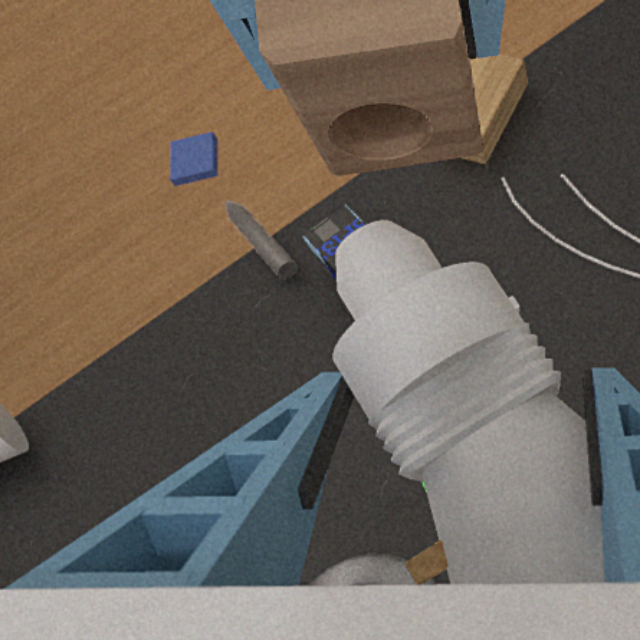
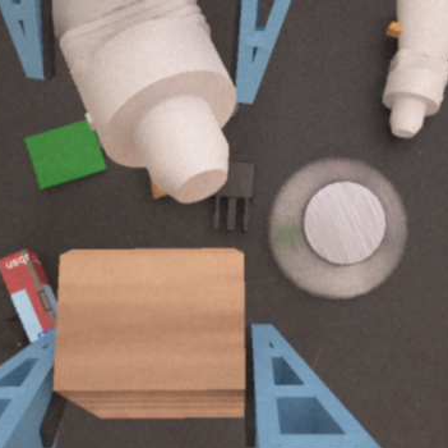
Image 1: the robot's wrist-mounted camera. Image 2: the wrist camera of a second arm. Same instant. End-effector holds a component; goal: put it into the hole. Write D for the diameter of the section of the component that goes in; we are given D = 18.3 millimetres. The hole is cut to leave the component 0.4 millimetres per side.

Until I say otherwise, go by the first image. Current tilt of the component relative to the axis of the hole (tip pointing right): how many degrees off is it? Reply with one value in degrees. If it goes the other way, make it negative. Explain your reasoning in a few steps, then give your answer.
Tip at x=366, y=241
50 mm back along its center line: x=511, y=471
If it were straight, that would be at x=397, y=514
The difference has a component of 118.0 px right
At about 5.87 px/mm, that's 118.0 / 5.87 = 20.1 mm
Its rear end leans asin(20.1 / 50) = 24° that way, so its tip points left
So: -24
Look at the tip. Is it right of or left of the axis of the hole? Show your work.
Tip at x=366, y=241, hole at x=381, y=133
Gap along the axis ≈ 22.7 mm
Pushed straight in, it lands at x=353, y=131
Its miss has a component of 27.6 px left
Scale that way ≈ 5.33 px/mm
Offset = 27.6 / 5.33 = 5.2 mm
So: Left
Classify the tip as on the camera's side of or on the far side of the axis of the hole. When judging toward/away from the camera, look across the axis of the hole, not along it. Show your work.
The first image: tip at x=366, y=241, hole at x=381, y=133
The second image: tip at x=201, y=186, hole at x=178, y=289
Let g be the gap along the axis, d the offset away from the first image's camera, and s the offset to the right in the first image
s ≈ -5.2 mm
In the first image it looks 18.6 mm out along the axis: 0.85 g + 0.52 d + 0.01 s = 18.6
In the second image it looks 22.5 mm out along the axis: 0.96 g - 0.29 d - 0.08 s = 22.5
Solving: g = 22.7 mm, d = -1.2 mm
So: Camera's side
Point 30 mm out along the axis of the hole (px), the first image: x=399, y=279
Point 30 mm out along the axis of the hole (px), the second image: x=180, y=160
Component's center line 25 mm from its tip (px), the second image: x=157, y=94
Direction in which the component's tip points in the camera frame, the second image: [0.41, 0.88, -0.23]
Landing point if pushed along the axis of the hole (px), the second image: x=201, y=285
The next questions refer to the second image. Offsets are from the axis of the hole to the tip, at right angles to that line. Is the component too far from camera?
No
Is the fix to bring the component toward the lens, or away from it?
Away from the lens, 2.6 mm.
